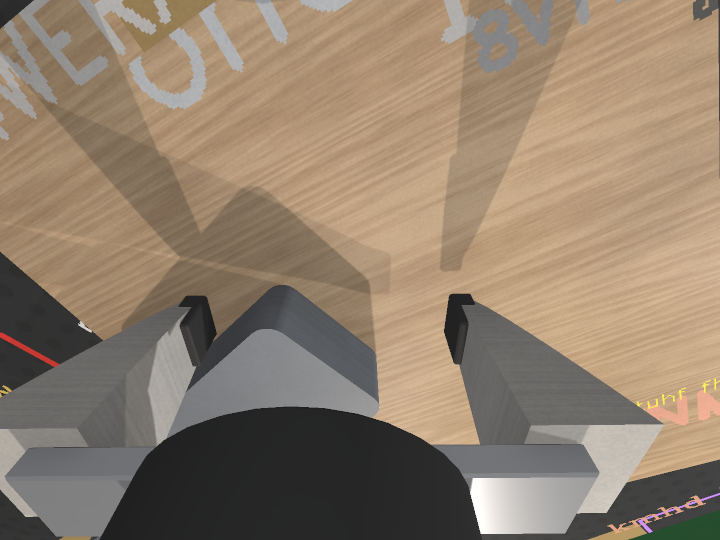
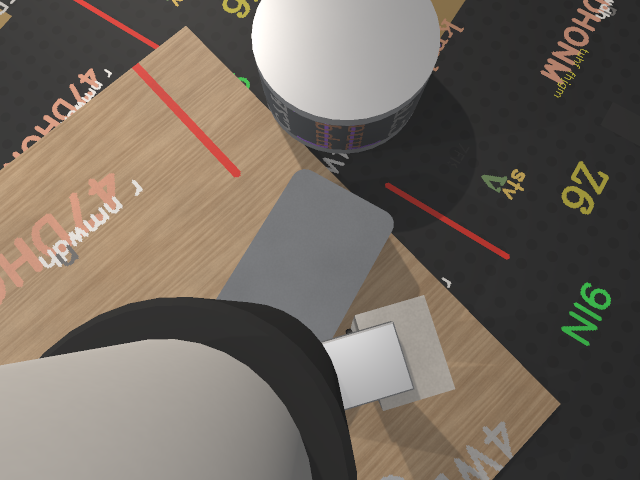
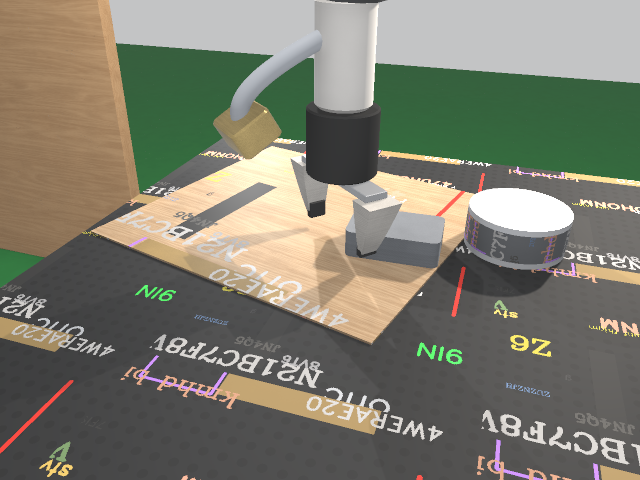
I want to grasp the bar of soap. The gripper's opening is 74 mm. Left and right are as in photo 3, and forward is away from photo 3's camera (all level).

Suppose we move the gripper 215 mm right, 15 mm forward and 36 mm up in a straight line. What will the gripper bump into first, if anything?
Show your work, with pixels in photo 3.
Path of the gripper's tip: (339, 233) to (591, 189)
Height above the table: 12 mm to 48 mm
After 13 mm, a finger hits the bar of soap at (388, 237).
Answer: The bar of soap
